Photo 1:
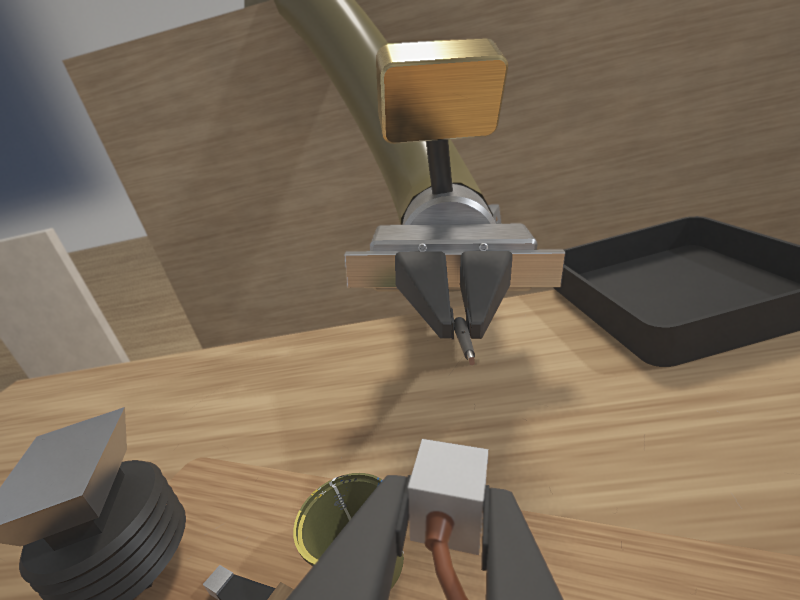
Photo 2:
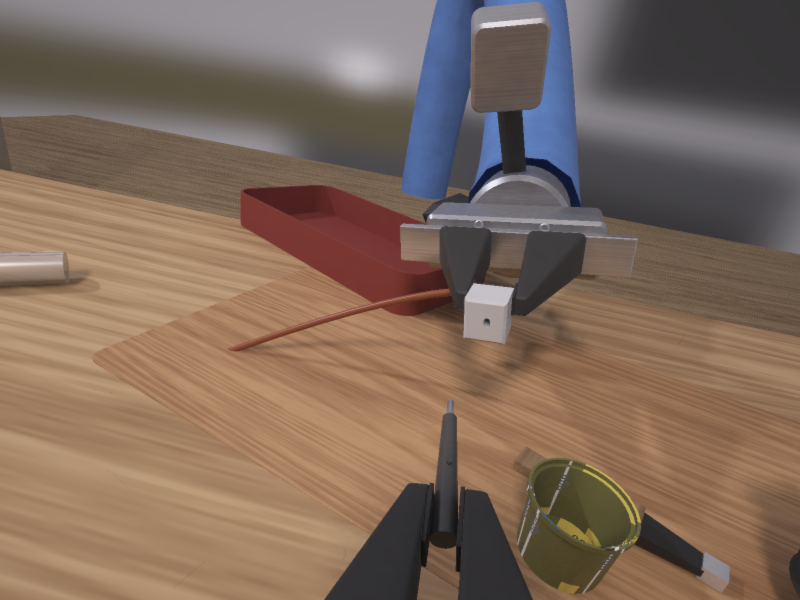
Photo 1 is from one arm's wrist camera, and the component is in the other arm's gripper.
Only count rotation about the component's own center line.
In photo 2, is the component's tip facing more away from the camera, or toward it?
Away
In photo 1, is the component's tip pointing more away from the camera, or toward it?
Toward
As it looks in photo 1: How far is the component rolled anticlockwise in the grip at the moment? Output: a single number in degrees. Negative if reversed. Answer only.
9
